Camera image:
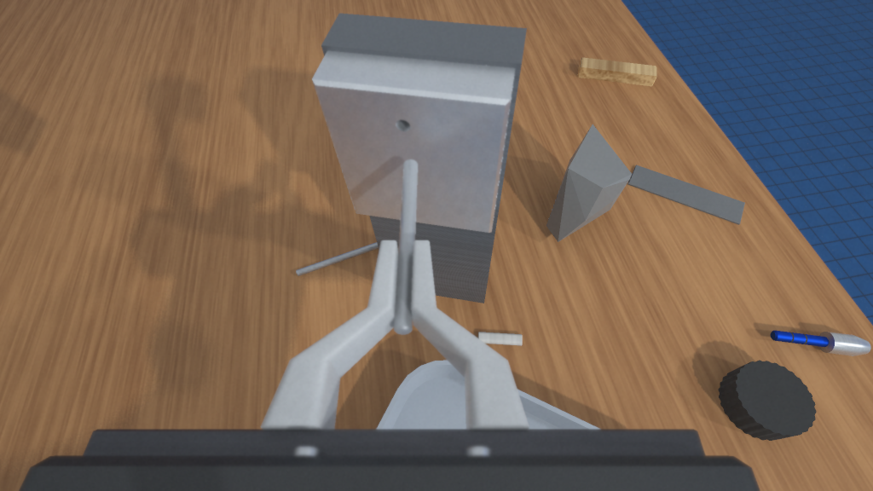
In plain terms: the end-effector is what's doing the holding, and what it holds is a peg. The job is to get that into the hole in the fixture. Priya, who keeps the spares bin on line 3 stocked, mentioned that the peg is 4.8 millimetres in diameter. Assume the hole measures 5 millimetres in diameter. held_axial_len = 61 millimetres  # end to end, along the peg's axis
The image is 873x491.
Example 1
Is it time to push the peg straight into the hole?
Not yet. Swing the peg's rear end 10 degrees left and 6 degrees away from the camera, pivoting on its tip. Shift the peg 6.3 mm left and 8.5 mm toward the camera. Then slide it straight in.
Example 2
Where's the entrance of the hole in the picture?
(403, 125)
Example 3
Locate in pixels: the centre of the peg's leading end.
(410, 163)
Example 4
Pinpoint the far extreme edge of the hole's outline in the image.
(401, 130)
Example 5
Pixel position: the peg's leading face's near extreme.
(412, 159)
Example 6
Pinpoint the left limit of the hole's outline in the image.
(395, 123)
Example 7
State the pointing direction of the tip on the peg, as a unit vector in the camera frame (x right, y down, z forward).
[0.00, -0.83, 0.56]
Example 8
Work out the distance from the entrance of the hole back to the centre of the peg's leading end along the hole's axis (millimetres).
7.0
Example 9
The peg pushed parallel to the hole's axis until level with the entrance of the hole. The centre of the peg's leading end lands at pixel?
(415, 148)
